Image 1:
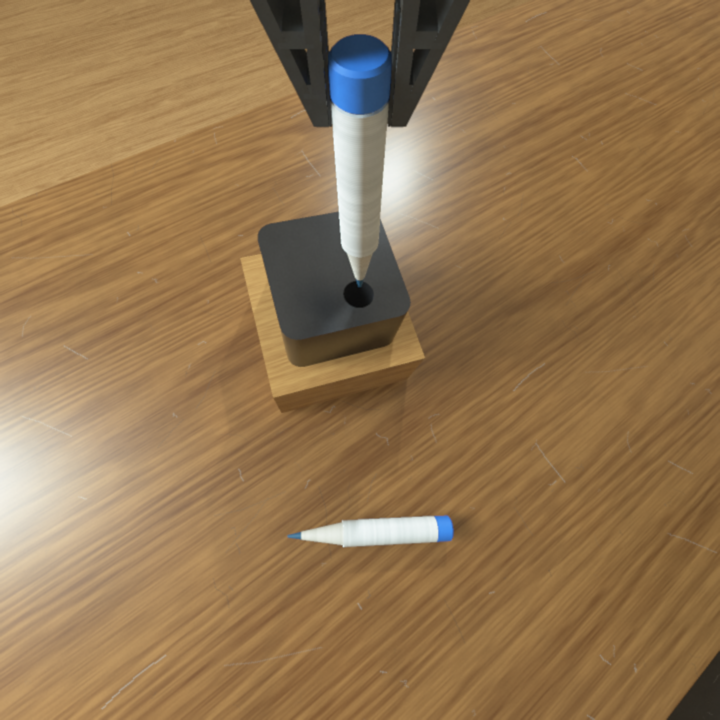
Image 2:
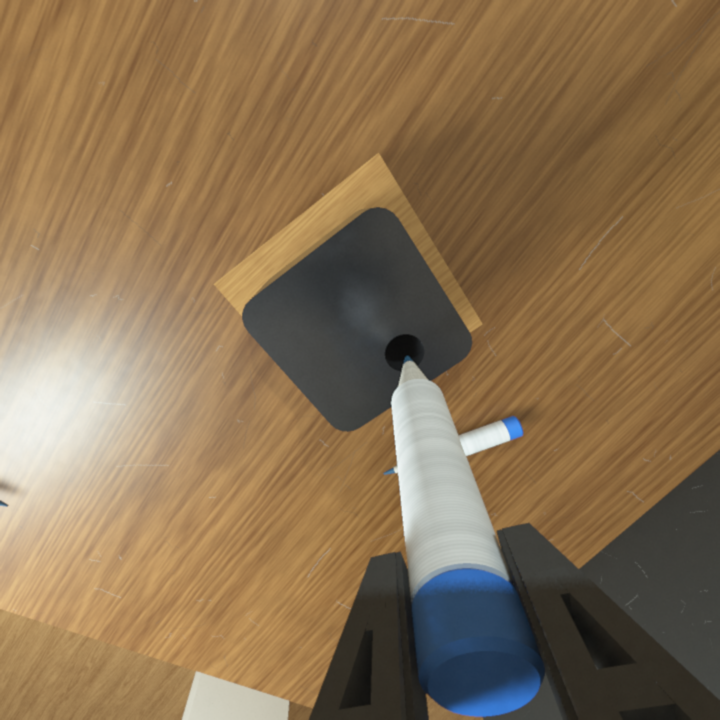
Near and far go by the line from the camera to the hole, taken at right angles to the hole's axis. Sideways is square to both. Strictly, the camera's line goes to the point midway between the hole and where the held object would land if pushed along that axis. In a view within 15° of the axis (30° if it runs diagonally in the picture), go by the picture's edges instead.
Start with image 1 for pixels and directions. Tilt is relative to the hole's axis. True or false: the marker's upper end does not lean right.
true

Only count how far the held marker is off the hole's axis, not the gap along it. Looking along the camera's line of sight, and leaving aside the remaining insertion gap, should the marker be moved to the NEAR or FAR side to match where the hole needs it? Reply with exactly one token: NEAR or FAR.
NEAR

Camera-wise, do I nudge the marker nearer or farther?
nearer

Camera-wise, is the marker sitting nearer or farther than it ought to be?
farther
